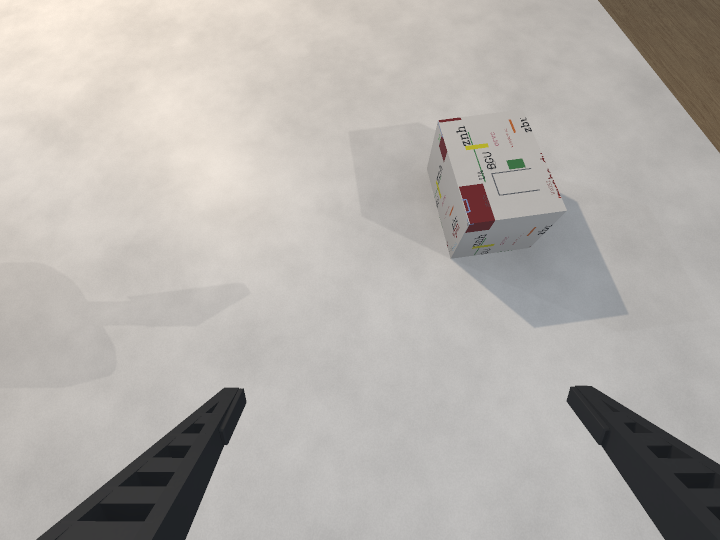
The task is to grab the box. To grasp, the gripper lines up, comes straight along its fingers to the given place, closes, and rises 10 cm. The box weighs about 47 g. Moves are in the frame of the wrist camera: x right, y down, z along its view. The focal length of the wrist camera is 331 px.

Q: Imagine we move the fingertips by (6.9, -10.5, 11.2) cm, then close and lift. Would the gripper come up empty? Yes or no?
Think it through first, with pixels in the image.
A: Open fingertips: (416, 160) and (564, 157)
Their height above the table: 3.6 cm
Way in: clear.
The fingers overlap it by 1.6 cm from their tips.
Width at the pads: 5.5 cm
Once gripped, the pads press on it about 5° from head-on.
Weight: about 47 g
Center of mass: (485, 186)
The pads can hold that.
Answer: No

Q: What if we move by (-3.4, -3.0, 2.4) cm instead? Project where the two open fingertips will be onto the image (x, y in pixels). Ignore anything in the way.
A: (176, 286) and (430, 282)

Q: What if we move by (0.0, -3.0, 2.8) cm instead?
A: (271, 287) and (520, 283)

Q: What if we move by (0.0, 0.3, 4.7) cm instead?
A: (282, 360) and (498, 358)

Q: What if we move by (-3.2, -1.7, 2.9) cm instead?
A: (186, 320) and (431, 317)

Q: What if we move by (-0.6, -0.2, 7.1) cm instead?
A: (281, 337) and (465, 336)

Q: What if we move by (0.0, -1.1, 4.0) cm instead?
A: (279, 332) and (505, 329)

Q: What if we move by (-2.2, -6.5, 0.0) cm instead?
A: (170, 170) and (489, 162)
